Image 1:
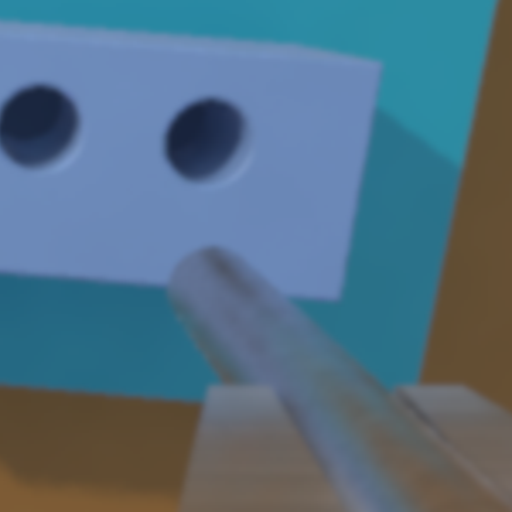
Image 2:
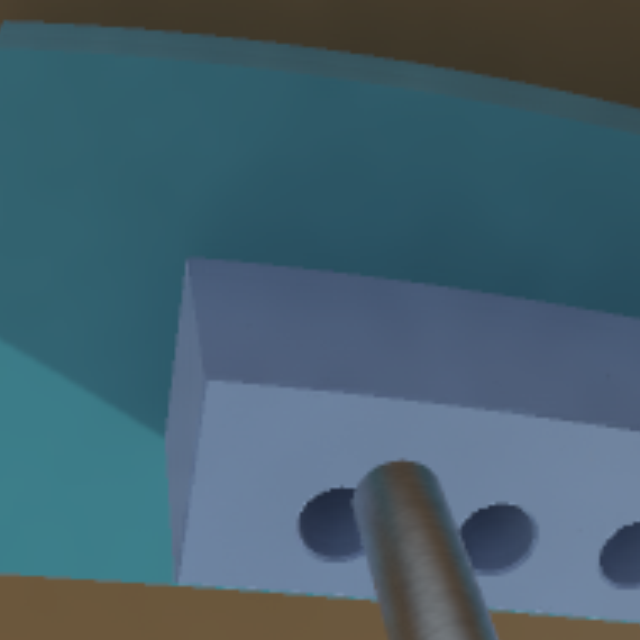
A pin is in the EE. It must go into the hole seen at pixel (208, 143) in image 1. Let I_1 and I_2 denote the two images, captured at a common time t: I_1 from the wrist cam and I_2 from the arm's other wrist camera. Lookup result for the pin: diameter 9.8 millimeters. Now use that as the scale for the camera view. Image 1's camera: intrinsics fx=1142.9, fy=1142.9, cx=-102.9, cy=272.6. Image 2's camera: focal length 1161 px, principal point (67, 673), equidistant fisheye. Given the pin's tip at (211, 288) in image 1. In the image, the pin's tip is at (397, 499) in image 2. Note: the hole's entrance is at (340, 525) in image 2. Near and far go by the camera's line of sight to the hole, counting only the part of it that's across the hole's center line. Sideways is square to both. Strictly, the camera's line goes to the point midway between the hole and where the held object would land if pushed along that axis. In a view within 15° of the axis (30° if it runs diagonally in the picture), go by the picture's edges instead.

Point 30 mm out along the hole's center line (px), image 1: (275, 186)
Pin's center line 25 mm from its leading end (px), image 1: (271, 357)
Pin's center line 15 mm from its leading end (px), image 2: (426, 588)
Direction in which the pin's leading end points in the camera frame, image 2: [0.03, -0.68, 0.73]
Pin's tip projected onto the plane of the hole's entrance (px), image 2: (371, 425)
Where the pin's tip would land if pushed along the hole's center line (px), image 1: (184, 256)
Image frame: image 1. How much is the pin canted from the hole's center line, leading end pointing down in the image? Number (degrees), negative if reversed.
1
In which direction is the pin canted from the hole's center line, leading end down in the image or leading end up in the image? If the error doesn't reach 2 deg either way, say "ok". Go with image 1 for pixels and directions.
ok
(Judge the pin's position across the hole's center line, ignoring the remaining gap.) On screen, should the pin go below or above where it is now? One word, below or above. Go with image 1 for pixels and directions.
above
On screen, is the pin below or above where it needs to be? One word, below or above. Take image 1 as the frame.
below
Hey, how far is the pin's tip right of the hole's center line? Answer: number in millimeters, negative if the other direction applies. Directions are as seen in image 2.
7
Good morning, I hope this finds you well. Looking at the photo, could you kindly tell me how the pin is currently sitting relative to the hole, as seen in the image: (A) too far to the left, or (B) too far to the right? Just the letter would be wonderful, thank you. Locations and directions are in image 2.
B
